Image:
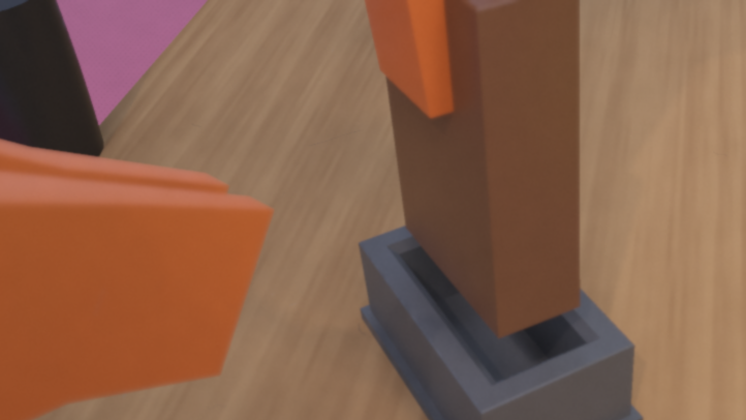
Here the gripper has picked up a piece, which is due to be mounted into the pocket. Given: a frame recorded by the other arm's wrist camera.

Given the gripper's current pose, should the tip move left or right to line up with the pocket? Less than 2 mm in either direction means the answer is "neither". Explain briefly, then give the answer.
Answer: Tip at x=487, y=266, pocket at x=486, y=289
Gap along the axis ≈ 8.3 mm
Pushed straight in, it lands at x=489, y=295
Its miss has a component of 2.4 px right
Scale that way ≈ 4.55 px/mm
Offset = 2.4 / 4.55 = 0.5 mm
Answer: neither
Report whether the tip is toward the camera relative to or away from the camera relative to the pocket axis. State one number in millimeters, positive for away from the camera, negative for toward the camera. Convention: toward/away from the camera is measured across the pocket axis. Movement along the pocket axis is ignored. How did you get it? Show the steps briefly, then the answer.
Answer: Tip at x=487, y=266, pocket at x=486, y=289
Gap along the axis ≈ 8.3 mm
Pushed straight in, it lands at x=489, y=295
Its miss has a component of 6.3 px toward the camera
Scale that way ≈ 3.04 px/mm
Offset = 6.3 / 3.04 = 2.1 mm
Answer: -2.1
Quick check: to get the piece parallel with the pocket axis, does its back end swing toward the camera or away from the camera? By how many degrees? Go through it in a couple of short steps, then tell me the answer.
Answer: If it were straight, the piece would be seen about 50° from end-on
It's seen about 53° from end-on
Its back end leans 53 - 50 = 3° away from the camera, so its tip points toward the camera
Answer: toward, 3 degrees
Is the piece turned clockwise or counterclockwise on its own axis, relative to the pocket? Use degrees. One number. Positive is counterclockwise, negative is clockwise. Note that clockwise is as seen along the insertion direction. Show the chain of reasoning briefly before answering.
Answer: Across its tip, its midline runs from x=450, y=279 to x=523, y=253
Matched to the pocket, that would run from x=450, y=280 to x=523, y=253
So it's rolled about 0°
Answer: 0
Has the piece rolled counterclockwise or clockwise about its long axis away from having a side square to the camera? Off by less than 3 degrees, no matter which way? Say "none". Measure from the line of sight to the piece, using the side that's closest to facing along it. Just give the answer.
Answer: counterclockwise
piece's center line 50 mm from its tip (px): x=471, y=47
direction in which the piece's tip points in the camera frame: [0.05, 0.79, 0.61]
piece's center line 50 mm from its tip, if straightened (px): x=472, y=55
